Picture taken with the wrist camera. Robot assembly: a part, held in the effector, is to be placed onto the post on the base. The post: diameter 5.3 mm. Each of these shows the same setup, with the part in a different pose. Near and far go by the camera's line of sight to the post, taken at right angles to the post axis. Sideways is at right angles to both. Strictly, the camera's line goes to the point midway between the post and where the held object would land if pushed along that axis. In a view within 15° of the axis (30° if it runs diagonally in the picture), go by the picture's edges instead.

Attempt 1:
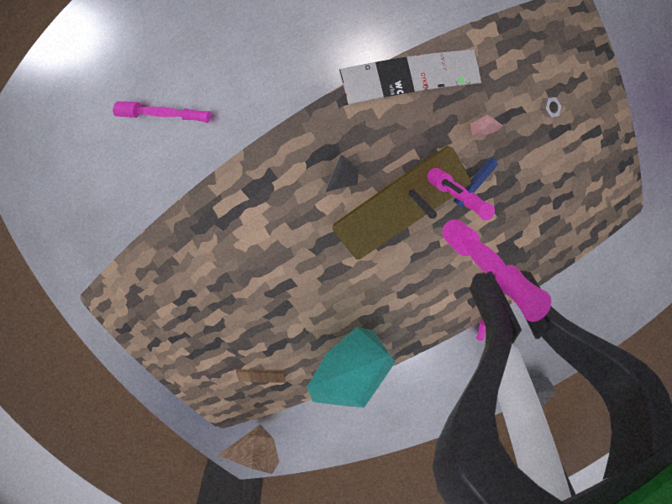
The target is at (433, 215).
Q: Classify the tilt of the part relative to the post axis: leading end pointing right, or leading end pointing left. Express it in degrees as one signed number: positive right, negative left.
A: 6

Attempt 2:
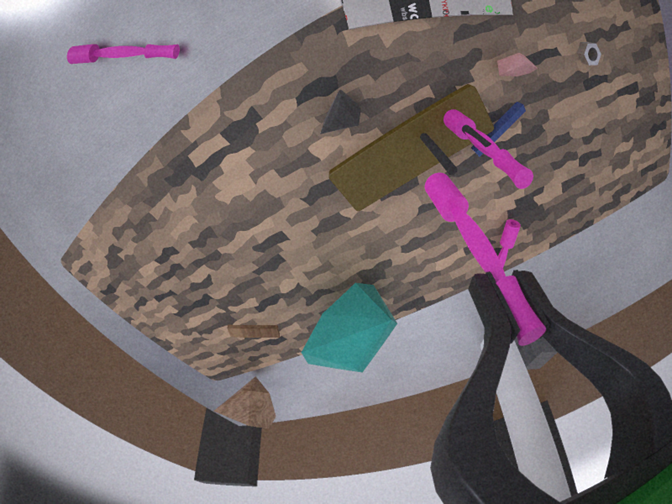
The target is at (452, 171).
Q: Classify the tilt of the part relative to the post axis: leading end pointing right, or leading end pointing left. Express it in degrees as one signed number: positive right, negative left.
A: -2

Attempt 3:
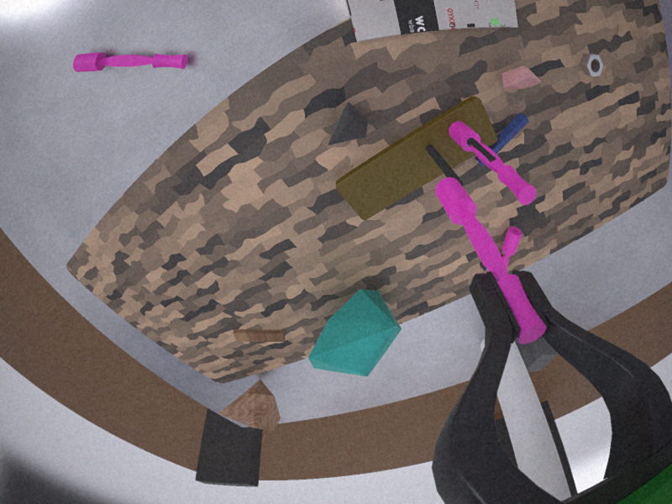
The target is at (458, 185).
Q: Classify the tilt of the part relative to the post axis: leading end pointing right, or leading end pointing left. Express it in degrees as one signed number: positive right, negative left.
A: 0

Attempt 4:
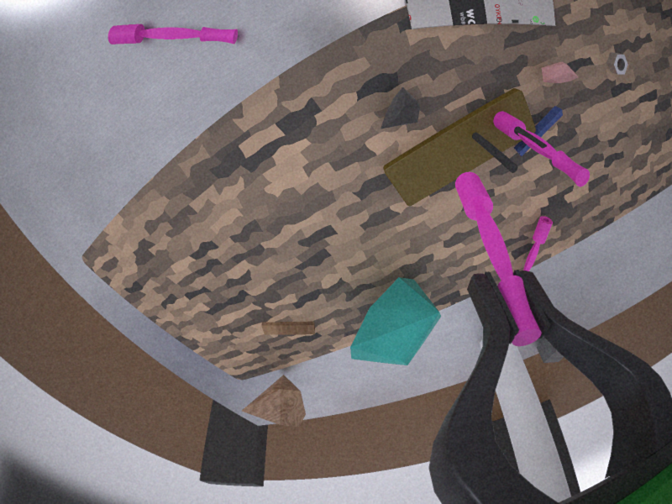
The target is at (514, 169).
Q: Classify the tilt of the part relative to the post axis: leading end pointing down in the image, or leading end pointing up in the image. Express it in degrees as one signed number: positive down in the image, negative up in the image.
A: -7

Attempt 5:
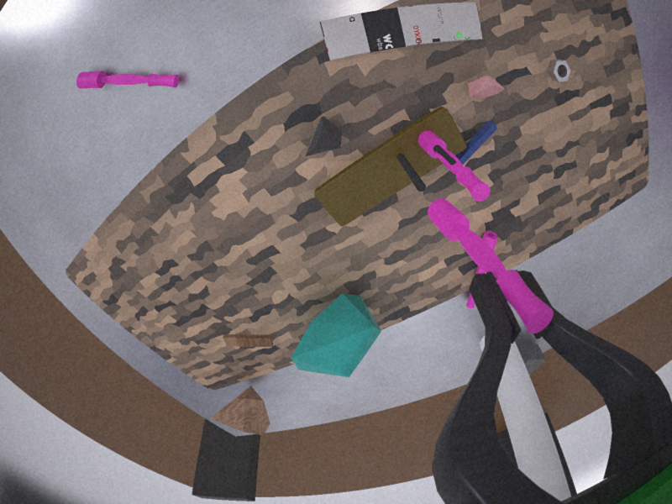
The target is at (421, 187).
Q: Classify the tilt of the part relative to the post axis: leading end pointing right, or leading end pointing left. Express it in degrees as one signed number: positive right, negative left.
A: -6

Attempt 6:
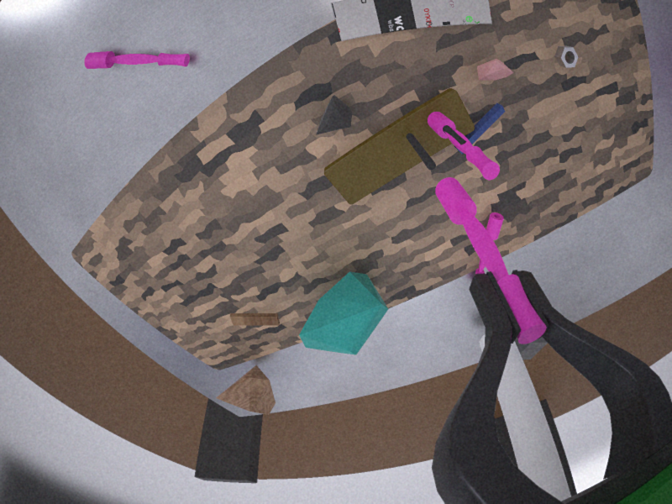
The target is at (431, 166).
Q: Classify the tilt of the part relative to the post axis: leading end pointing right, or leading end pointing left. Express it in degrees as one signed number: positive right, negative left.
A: 0

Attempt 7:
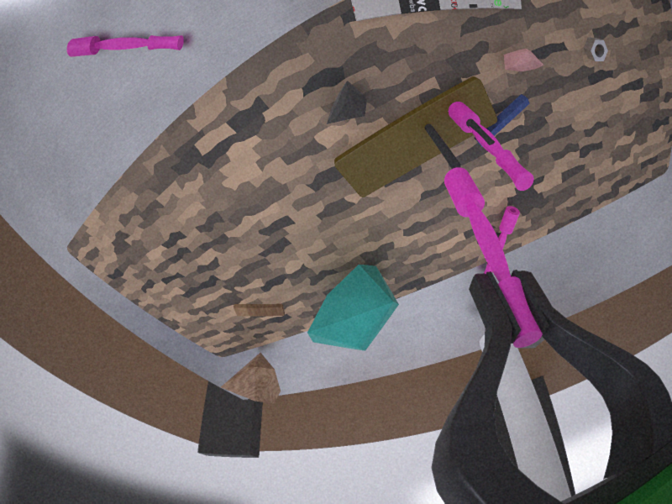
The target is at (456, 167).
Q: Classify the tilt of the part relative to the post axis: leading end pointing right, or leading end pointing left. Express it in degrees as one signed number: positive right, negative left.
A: 2
